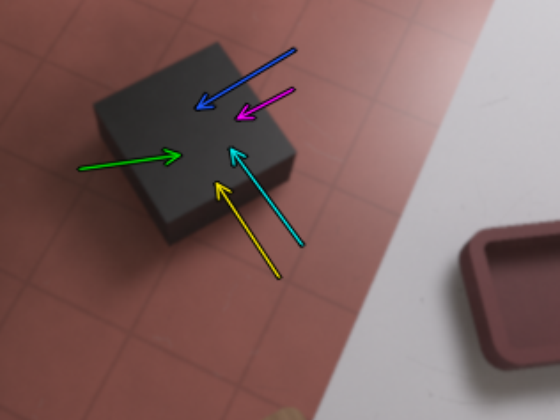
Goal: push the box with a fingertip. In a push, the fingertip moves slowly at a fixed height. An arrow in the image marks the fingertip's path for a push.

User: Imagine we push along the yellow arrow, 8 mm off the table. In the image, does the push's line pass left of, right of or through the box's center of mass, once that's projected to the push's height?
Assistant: Through it

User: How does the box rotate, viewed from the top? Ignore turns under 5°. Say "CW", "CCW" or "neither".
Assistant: neither
